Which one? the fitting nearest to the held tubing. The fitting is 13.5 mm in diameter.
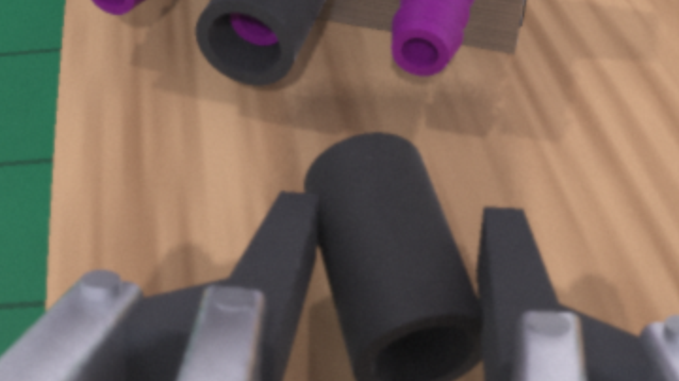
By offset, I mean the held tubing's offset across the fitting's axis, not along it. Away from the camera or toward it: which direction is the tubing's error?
Away from the camera.
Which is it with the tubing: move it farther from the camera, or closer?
Move it closer to the camera, 1.5 mm.
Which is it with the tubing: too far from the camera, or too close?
Too far from the camera, 1.5 mm.
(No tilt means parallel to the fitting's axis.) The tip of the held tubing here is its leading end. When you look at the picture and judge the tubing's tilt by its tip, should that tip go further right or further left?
The tip should go further right.
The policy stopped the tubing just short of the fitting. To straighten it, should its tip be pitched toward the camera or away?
Its tip should be pitched toward the camera.
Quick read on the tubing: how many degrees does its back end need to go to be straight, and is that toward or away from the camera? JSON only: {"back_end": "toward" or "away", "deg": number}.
{"back_end": "away", "deg": 6}
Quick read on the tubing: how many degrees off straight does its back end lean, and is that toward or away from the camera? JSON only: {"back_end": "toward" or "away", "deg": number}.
{"back_end": "toward", "deg": 6}
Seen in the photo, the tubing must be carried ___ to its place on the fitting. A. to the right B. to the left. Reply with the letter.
A
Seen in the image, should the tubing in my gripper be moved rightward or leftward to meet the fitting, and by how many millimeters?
Rightward, 1.9 mm
